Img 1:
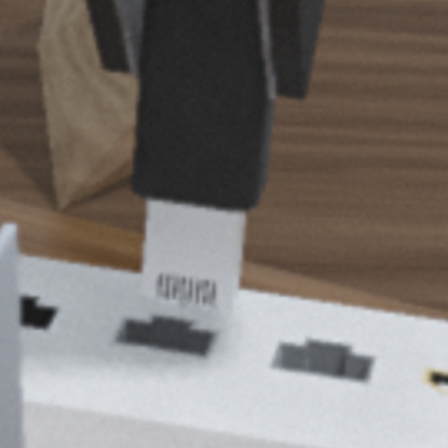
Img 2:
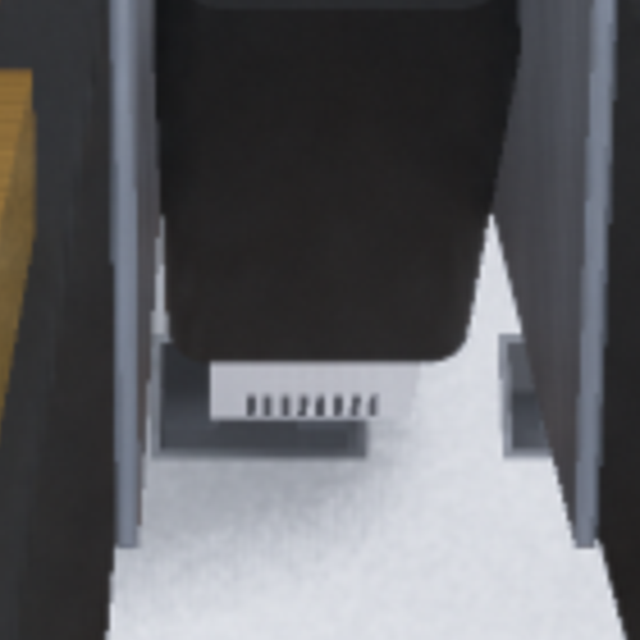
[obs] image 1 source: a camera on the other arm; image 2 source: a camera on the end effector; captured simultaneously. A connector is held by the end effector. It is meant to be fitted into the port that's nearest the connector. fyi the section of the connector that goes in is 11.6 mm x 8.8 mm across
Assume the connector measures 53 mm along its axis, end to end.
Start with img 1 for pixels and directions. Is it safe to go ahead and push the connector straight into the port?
Not yet. Shift the connector 2.7 mm to the left and 1.4 mm further from the camera. Then slide it straight in.
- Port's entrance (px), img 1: (165, 337)
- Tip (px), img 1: (190, 294)
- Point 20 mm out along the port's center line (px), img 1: (177, 199)
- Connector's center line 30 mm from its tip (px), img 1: (208, 78)
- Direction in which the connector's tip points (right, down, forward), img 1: [-0.10, 0.86, 0.49]
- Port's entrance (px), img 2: (259, 395)
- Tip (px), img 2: (310, 365)
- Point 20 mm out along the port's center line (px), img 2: (262, 263)
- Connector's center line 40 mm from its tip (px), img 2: (330, 47)
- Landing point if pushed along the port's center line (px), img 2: (307, 410)
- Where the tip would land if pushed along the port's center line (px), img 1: (185, 344)
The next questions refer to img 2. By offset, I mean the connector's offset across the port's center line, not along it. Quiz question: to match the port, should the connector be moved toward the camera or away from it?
Away from it
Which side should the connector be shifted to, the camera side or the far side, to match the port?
The far side, 0.8 mm.
